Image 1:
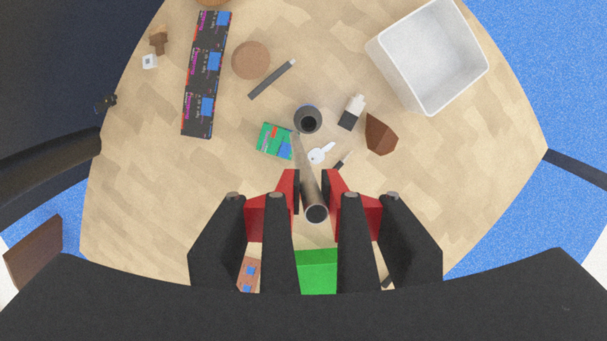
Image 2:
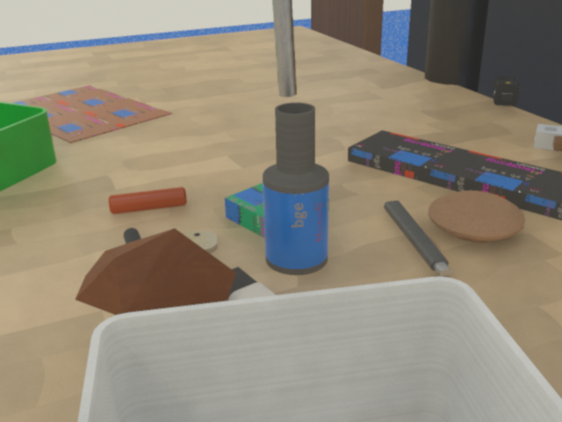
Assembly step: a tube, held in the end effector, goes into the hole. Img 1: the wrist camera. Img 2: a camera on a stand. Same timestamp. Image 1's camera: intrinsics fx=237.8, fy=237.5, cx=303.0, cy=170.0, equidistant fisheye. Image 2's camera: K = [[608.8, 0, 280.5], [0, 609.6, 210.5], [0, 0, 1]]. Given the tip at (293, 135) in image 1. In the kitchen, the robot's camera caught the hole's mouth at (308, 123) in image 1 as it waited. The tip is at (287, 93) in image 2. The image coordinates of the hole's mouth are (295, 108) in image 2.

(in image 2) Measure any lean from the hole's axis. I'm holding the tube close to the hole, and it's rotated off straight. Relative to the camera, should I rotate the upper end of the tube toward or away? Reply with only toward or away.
away
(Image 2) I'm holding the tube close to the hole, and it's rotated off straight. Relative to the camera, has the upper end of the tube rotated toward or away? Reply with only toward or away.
toward
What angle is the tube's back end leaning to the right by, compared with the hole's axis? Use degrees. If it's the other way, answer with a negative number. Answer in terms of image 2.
-2.4
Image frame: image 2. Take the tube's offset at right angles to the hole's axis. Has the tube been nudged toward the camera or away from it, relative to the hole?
Away from it
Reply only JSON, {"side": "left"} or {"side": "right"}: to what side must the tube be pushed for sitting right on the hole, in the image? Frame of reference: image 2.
{"side": "right"}
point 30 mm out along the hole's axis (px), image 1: (309, 128)
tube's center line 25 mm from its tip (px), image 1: (295, 140)
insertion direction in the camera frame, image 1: [0.00, -0.33, 0.95]
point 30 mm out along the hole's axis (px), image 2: (294, 46)
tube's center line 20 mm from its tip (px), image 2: (285, 55)
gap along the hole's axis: 1.9 mm
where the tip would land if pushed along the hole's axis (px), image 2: (287, 97)
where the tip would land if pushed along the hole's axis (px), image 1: (294, 135)
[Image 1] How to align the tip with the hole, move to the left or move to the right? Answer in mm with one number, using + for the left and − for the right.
-15.2
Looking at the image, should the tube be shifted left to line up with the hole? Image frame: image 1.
No
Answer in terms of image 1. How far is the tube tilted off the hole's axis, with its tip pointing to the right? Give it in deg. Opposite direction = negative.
-5.2
